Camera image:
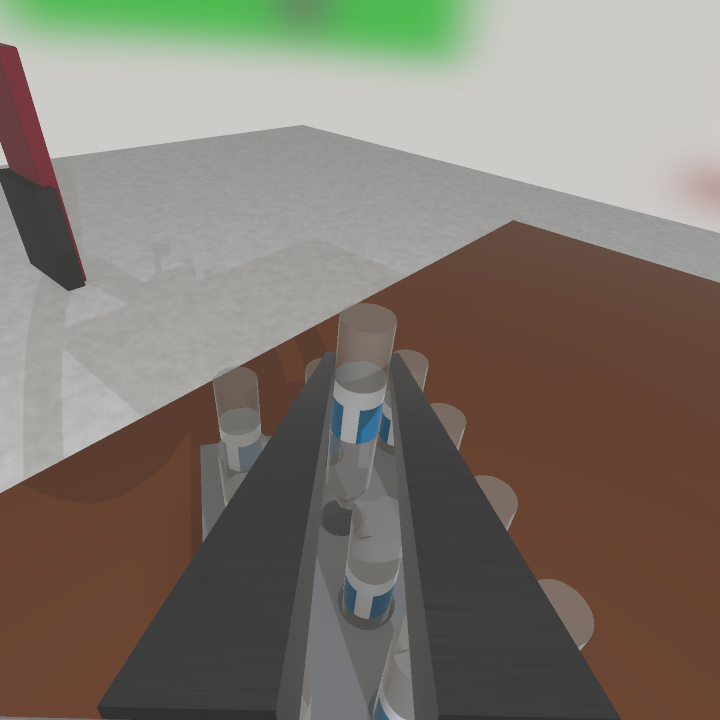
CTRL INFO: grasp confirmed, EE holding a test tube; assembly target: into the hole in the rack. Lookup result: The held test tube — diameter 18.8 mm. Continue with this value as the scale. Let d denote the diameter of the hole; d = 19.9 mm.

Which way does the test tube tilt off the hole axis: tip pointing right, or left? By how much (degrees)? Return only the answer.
left, 1.2°

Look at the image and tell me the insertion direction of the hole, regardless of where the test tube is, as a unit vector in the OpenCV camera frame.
[-0.07, 0.79, 0.60]

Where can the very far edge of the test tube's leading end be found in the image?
(345, 499)

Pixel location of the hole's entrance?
(341, 515)

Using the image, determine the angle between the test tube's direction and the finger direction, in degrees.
80.0°

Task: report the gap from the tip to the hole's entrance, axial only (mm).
8.3 mm

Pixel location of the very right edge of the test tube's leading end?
(349, 504)

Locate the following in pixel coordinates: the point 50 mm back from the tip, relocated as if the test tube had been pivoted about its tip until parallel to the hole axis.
(352, 423)

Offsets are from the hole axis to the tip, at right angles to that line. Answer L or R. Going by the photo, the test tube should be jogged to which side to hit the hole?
L

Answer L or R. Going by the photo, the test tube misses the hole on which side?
R

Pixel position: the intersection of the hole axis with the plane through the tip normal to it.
(342, 503)

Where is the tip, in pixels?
(344, 504)

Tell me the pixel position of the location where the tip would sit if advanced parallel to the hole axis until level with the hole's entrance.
(343, 515)
